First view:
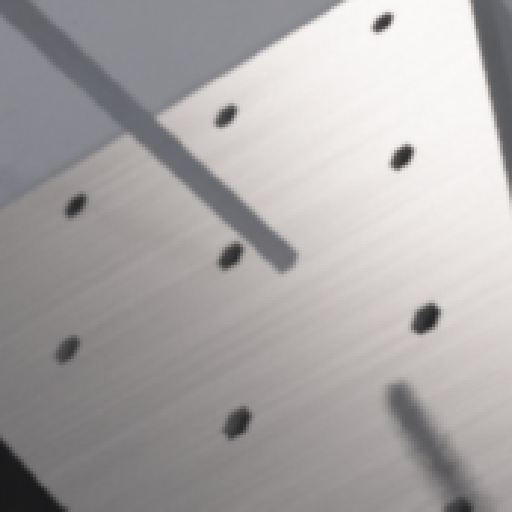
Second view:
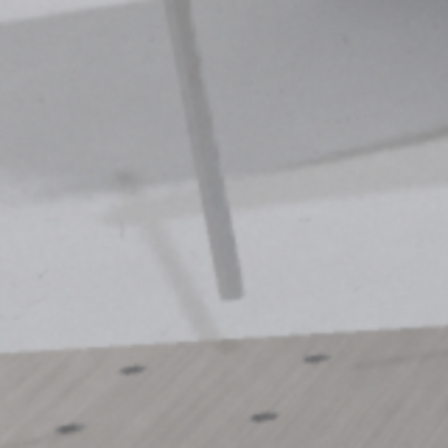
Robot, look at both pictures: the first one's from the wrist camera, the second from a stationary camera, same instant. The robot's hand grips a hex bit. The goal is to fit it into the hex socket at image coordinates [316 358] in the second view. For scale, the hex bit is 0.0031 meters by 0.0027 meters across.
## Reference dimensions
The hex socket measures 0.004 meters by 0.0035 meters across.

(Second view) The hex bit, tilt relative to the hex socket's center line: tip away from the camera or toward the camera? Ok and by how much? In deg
Toward, 1°

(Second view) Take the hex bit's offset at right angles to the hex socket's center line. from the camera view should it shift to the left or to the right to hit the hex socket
to the right

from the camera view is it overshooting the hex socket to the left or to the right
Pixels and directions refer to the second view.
to the left

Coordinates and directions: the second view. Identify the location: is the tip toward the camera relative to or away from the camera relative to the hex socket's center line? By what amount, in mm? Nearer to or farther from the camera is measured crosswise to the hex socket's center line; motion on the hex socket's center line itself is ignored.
Toward, 7.2 mm

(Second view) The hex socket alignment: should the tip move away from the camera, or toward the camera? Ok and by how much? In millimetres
Away, 7.2 mm
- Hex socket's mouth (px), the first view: (426, 318)
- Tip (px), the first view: (287, 261)
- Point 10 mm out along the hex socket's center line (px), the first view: (371, 268)
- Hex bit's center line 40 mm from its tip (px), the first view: (38, 29)
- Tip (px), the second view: (232, 298)
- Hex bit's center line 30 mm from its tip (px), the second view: (186, 50)
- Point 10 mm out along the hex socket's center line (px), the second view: (303, 280)
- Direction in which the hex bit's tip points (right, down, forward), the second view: [0.12, 0.92, 0.37]
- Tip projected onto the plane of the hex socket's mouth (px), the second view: (247, 383)
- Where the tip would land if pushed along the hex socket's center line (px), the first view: (347, 313)
